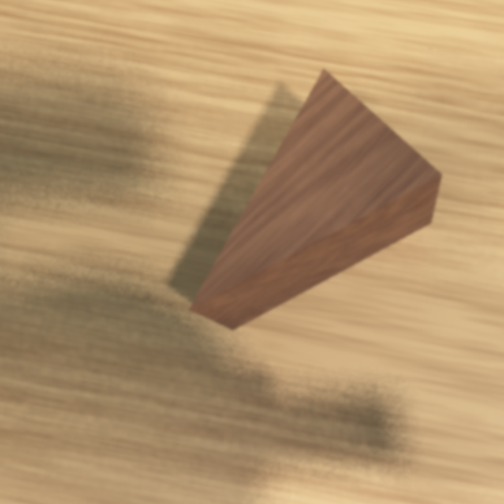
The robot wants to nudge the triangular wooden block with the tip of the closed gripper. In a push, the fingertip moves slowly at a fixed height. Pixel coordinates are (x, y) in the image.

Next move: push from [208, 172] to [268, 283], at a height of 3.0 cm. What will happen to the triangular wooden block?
It slides, and turns counterclockwise by about 30° (seen from above).
